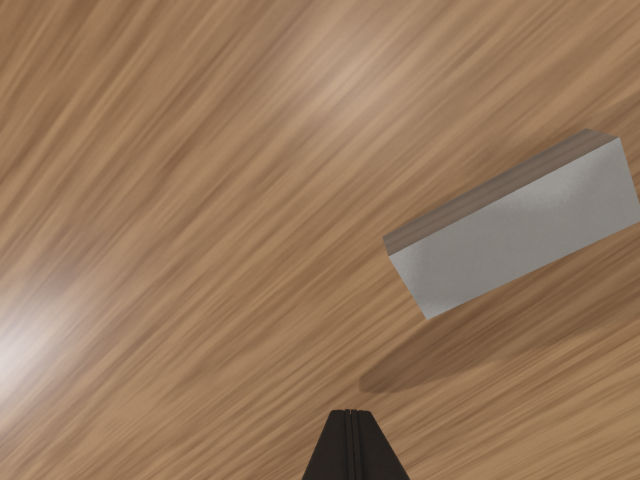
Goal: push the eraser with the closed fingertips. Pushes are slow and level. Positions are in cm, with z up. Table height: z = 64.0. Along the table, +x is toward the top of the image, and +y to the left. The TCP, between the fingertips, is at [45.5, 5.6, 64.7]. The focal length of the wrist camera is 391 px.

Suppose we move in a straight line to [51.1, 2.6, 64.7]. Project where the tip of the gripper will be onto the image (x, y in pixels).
[469, 267]

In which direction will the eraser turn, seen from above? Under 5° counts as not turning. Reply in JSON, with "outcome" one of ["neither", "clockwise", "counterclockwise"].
{"outcome": "clockwise"}

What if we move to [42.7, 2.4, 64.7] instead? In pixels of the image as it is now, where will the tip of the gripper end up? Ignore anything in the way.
[438, 473]
